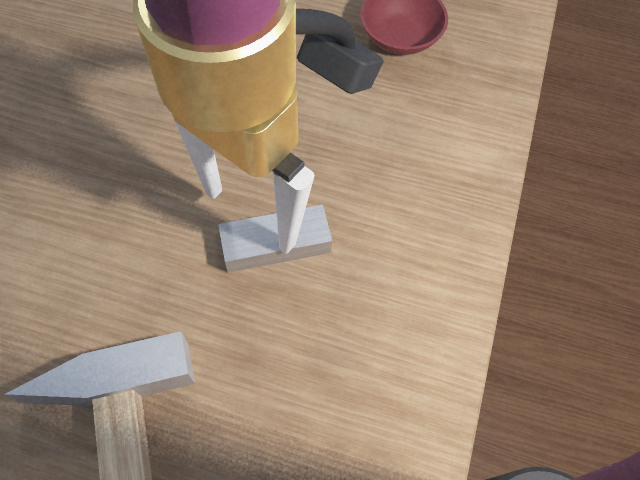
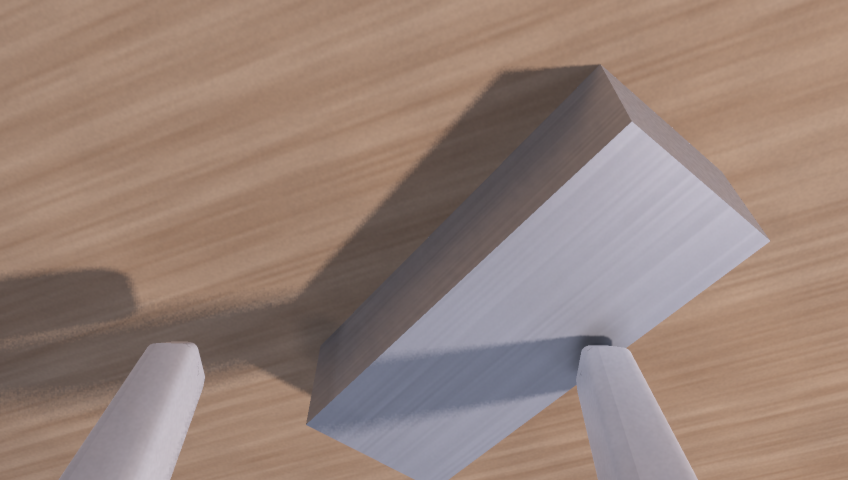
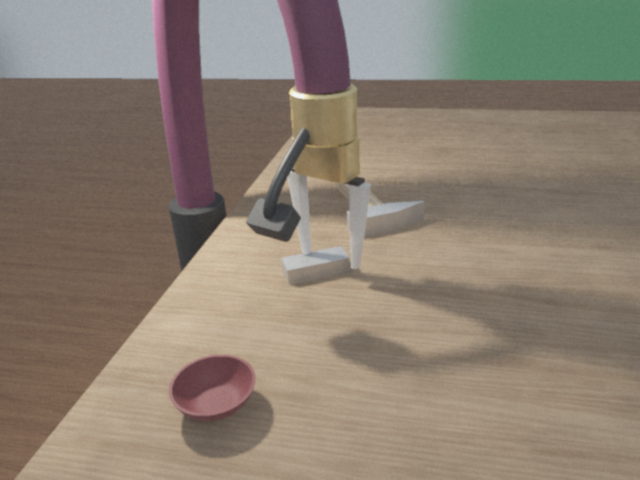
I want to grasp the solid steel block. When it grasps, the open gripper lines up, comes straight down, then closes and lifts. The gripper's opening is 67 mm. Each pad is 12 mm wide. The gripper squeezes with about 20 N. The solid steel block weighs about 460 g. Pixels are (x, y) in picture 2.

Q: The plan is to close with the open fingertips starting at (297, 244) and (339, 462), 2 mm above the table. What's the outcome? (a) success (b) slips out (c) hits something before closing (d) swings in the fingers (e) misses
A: b
